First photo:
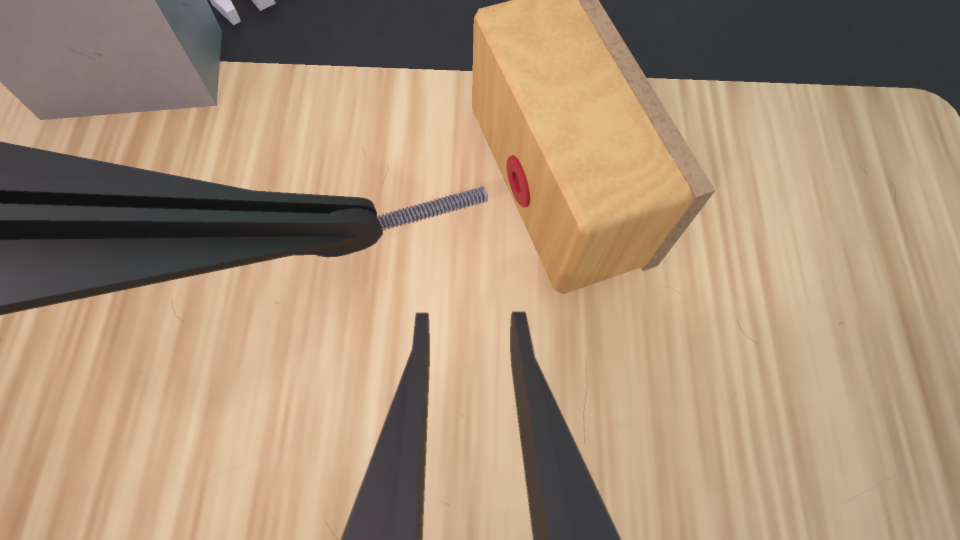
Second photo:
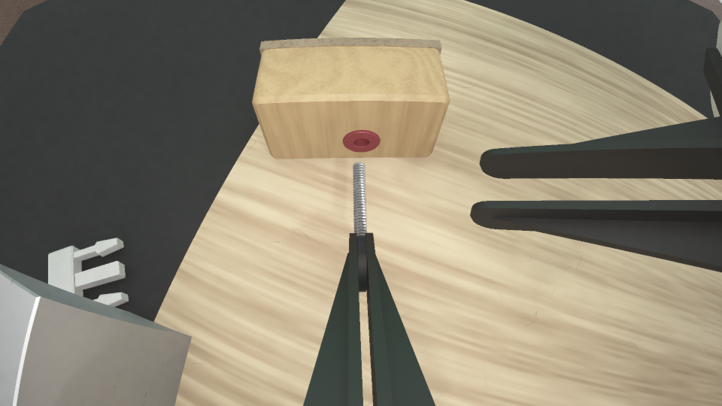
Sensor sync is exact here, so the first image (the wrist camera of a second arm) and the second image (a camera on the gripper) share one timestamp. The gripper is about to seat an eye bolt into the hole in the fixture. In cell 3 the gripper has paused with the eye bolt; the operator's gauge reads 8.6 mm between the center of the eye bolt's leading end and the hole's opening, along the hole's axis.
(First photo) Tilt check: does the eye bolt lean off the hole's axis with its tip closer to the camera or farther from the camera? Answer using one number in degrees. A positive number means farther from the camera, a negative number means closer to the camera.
3

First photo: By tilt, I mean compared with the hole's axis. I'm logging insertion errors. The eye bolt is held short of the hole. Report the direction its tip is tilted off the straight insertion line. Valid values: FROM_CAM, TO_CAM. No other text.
FROM_CAM

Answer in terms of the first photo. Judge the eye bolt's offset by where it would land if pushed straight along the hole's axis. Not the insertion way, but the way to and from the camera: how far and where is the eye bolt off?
3.4 mm too far from the camera

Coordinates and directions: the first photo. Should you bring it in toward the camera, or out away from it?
In toward the camera

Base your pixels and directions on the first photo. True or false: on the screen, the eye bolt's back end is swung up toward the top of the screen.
True

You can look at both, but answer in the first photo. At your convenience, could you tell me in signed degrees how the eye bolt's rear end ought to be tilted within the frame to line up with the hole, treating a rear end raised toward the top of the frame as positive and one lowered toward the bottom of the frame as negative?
-2°
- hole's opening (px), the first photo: (515, 182)
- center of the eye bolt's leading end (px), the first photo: (485, 193)
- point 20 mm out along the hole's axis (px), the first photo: (448, 203)
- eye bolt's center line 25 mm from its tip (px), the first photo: (401, 217)
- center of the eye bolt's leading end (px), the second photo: (358, 165)
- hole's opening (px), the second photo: (361, 143)
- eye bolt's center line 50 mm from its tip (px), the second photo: (361, 287)
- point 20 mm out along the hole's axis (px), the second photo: (362, 186)
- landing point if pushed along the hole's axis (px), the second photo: (358, 147)
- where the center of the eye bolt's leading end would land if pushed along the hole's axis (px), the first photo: (513, 185)

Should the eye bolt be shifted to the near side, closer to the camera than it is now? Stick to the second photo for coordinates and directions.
Yes

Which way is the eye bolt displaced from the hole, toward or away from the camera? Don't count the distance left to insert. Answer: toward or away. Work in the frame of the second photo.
away
